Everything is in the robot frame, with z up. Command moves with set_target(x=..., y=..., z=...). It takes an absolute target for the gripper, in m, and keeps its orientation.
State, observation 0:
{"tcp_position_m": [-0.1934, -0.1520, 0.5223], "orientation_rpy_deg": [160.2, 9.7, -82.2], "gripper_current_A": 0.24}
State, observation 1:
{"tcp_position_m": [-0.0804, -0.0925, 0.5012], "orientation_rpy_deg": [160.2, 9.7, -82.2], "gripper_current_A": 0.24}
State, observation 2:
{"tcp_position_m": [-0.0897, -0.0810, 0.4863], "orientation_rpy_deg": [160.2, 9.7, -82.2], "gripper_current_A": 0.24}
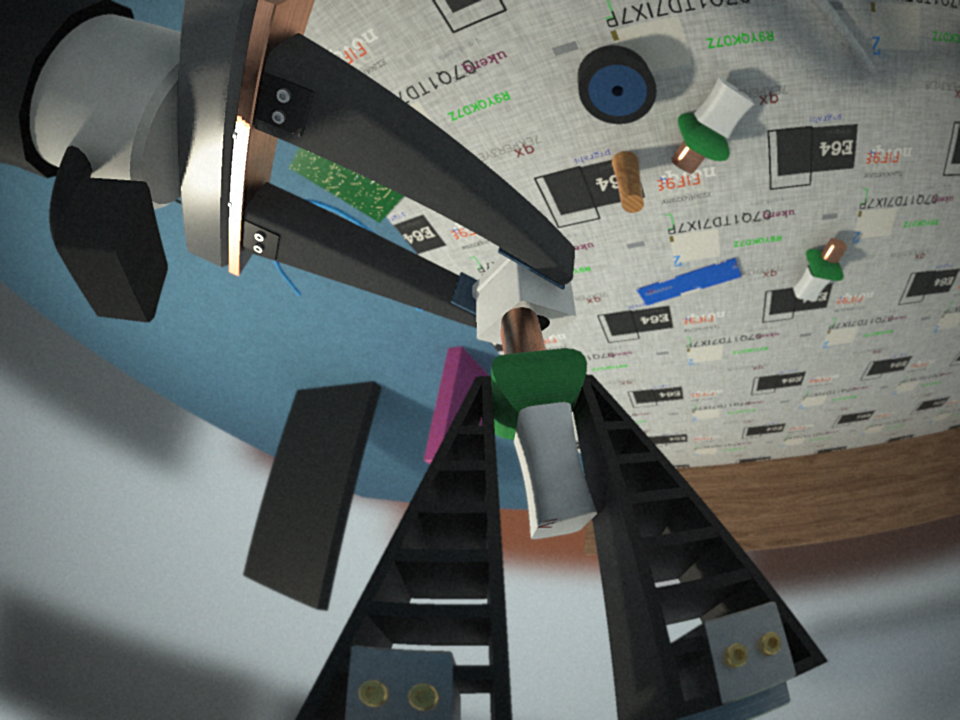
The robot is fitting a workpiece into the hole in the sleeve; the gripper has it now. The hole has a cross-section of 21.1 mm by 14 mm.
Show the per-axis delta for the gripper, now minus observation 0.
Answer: [0.1037, 0.0710, -0.0360]

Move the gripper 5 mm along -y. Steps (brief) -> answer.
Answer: Now at [-0.0897, -0.0810, 0.4863]
Move by [0.0000, -0.0050, 0.0000]
x: -0.0897 + 0.0000 = -0.0897
y: -0.0810 - 0.0050 = -0.0860
z: 0.4863 + 0.0000 = 0.4863
Answer: set_target(x=-0.0897, y=-0.0860, z=0.4863)
